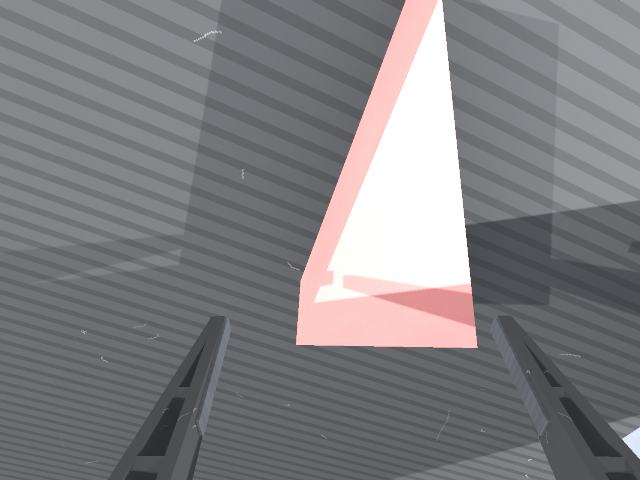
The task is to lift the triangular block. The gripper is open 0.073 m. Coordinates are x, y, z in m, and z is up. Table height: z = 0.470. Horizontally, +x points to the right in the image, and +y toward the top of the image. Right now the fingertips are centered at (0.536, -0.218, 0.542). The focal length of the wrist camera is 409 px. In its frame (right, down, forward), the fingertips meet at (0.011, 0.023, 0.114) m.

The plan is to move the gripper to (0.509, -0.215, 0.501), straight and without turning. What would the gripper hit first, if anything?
The triangular block

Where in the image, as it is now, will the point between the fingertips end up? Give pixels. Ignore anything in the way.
(278, 234)
